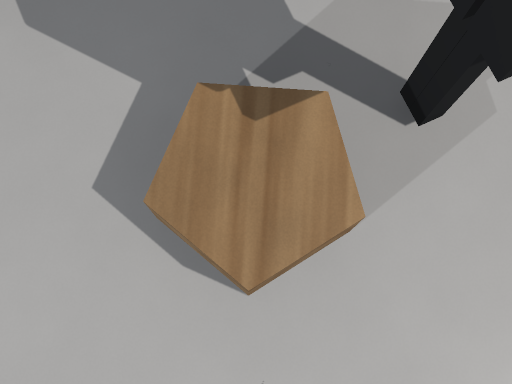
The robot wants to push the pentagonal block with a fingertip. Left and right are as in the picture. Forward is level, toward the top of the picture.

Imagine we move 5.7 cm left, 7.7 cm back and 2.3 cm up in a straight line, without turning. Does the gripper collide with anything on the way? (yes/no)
yes
